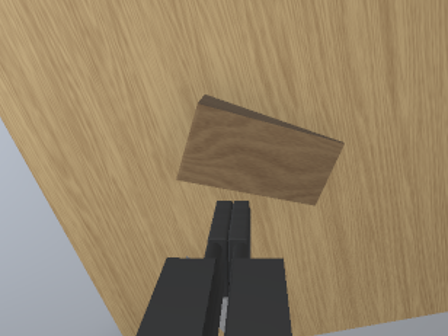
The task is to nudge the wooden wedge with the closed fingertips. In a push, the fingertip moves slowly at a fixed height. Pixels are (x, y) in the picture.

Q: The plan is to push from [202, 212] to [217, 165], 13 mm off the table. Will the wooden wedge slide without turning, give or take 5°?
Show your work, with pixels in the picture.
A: In the picture, it goes mostly up.
The center of mass is at [244, 151].
The push's line passes left of the center of mass.
Pushing up, left of the center of mass, turns it clockwise.
Answer: No.
